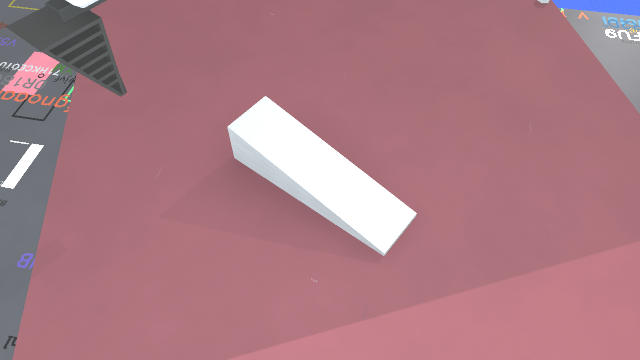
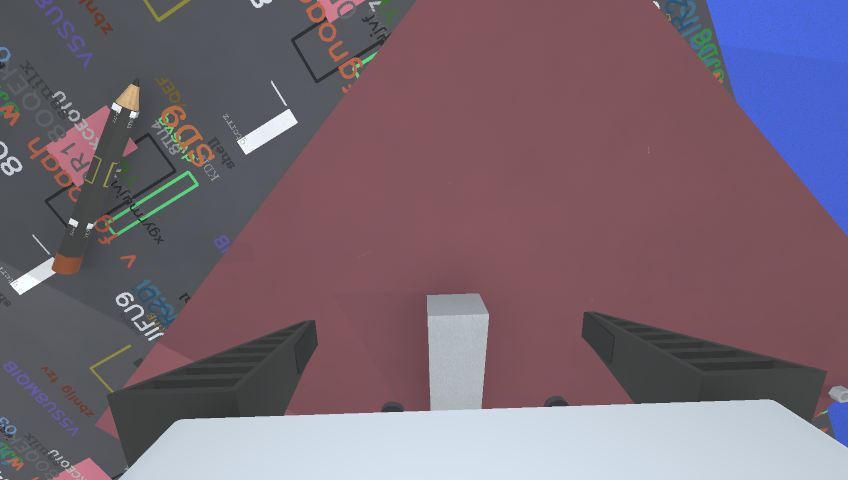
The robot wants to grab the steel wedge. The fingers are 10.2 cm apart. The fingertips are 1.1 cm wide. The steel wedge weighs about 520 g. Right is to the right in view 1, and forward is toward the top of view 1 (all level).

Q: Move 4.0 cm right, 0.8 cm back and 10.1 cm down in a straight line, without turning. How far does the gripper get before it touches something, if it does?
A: About 8.7 cm
